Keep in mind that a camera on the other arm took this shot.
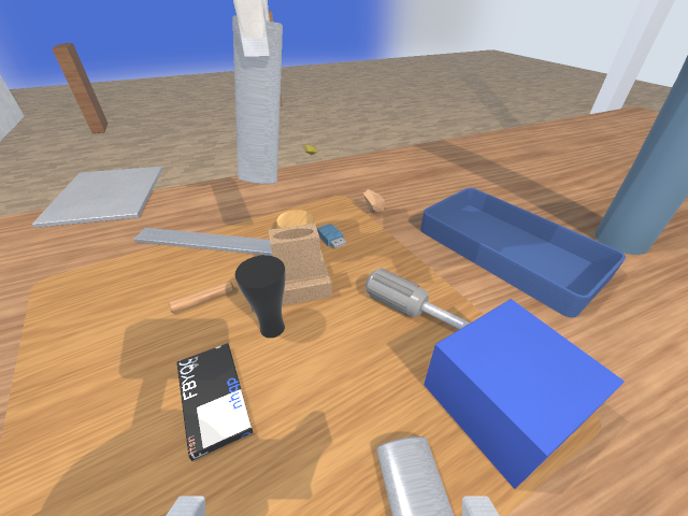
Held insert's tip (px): (257, 180)
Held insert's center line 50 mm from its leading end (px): (257, 117)
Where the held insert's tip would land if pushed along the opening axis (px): (263, 213)
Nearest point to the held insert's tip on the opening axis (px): (289, 199)
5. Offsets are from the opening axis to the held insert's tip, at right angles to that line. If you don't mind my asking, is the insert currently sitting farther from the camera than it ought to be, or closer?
farther
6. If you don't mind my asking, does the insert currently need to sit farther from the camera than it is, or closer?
closer
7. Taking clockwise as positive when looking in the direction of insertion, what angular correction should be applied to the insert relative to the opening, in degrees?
-10°
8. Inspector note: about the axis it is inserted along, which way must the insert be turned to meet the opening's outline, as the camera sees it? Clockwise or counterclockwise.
counterclockwise
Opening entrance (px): (293, 233)
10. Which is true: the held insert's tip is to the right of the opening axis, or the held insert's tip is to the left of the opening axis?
Left
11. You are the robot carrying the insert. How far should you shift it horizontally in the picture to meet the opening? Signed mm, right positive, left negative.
+22 mm
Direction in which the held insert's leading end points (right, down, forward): [-0.15, 0.81, 0.56]
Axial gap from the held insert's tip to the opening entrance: 32 mm
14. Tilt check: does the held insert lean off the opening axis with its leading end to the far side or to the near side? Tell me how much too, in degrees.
Near side, 3°
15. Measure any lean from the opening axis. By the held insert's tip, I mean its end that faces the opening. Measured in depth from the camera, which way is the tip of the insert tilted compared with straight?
Toward the camera
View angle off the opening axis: 55°
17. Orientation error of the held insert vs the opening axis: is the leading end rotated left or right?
Left
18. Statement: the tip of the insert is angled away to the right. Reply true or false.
false
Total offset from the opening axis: 42 mm
